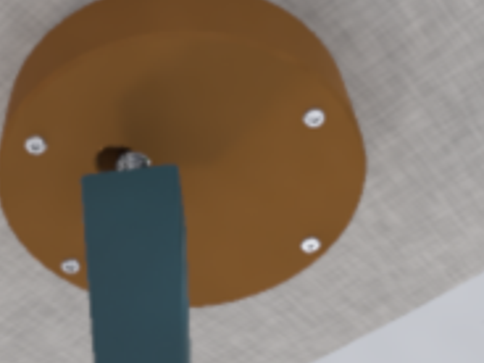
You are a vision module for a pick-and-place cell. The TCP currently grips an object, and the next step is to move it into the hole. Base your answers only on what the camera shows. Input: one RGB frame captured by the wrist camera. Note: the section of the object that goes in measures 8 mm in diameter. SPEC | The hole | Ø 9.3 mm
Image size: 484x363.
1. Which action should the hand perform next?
Swing the object's tail end 2 degrees left and 2 degrees towards the camera, pivoting on its tip. Move the object 0.0039 m left. Then guide it straight in.
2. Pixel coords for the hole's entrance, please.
(116, 162)
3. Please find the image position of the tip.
(133, 164)
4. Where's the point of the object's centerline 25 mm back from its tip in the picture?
(137, 245)
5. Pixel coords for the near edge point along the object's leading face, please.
(133, 151)
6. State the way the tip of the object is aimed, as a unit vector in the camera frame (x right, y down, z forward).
[-0.04, -0.73, 0.68]
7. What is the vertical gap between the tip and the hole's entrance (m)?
0.0004
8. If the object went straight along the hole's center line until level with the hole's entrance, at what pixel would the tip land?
(133, 163)
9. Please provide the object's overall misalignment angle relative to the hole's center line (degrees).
3
